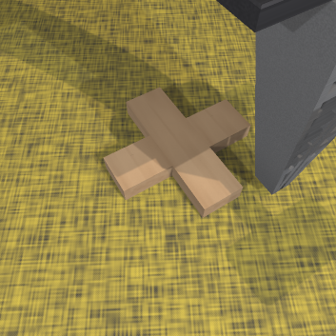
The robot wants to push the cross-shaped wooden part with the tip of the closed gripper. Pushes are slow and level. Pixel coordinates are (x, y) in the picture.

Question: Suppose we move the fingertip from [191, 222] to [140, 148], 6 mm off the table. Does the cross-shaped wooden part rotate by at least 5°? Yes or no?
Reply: Yes
